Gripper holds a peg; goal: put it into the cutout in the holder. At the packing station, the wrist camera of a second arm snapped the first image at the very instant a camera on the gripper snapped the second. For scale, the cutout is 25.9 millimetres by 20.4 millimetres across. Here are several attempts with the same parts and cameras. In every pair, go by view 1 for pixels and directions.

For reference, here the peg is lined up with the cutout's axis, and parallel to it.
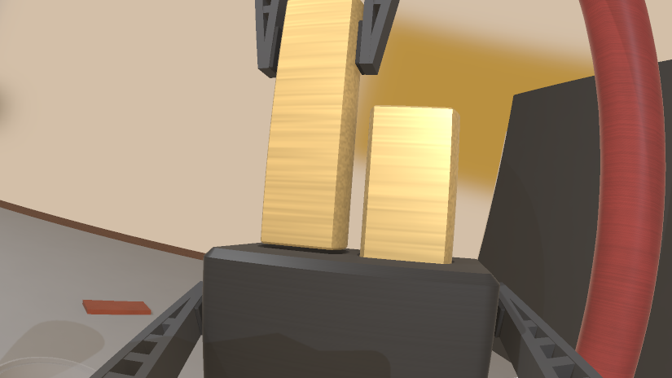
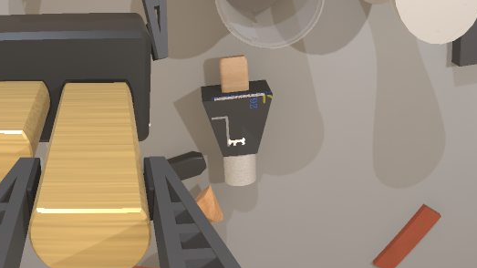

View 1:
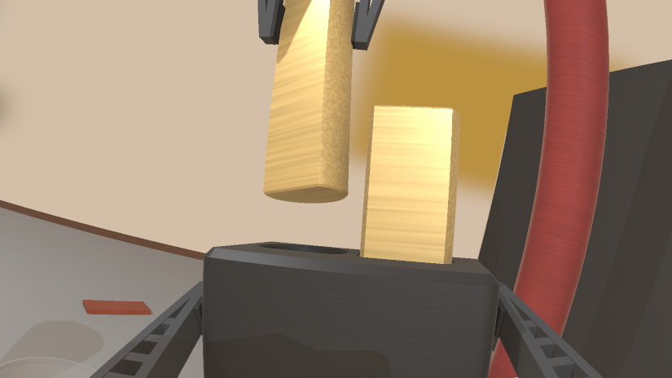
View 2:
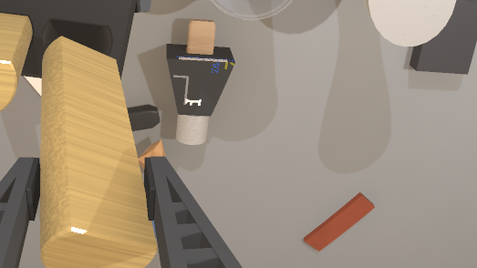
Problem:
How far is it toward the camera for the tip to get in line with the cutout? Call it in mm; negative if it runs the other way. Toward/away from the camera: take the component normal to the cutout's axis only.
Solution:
2
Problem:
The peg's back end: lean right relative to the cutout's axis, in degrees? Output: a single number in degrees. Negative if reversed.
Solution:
-1.5
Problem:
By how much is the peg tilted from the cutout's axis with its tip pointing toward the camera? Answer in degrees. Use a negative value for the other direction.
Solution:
9.6
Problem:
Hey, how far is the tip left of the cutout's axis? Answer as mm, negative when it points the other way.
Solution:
1

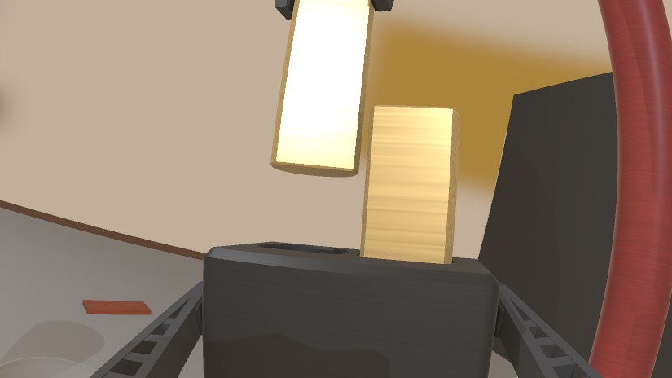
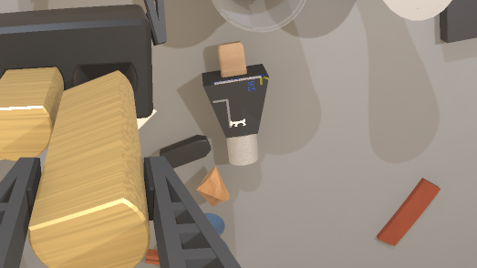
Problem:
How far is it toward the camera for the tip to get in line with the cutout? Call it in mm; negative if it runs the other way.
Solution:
-3
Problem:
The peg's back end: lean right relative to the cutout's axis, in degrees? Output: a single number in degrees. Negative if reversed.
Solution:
1.2
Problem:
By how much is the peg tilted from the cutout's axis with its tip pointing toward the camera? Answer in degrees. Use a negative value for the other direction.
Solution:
1.1
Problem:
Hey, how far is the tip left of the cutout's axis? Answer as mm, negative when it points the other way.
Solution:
-1

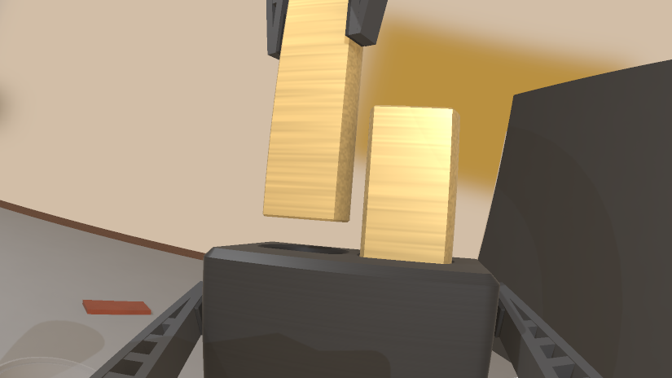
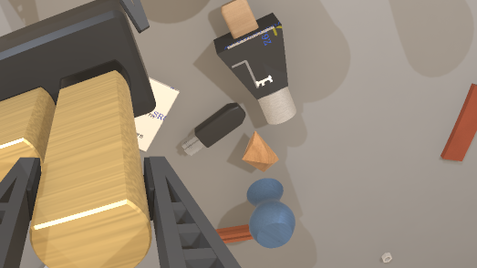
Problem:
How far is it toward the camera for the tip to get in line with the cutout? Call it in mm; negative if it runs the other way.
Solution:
0
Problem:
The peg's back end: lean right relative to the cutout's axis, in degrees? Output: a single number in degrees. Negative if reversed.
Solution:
0.2
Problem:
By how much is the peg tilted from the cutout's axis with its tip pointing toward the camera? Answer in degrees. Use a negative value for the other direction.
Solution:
0.3
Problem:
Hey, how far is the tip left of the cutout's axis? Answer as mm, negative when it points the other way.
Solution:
0

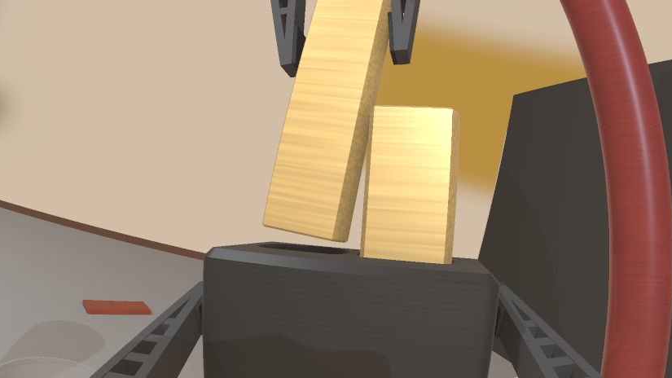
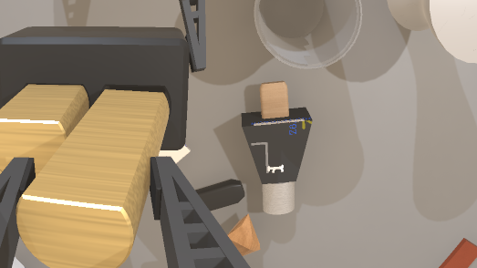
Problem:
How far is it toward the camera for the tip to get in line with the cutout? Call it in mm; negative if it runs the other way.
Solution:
0
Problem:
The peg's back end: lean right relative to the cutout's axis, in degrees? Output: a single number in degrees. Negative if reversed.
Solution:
7.3
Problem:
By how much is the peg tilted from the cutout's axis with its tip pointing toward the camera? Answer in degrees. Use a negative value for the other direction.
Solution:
0.1
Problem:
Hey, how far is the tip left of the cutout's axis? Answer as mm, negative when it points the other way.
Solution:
0
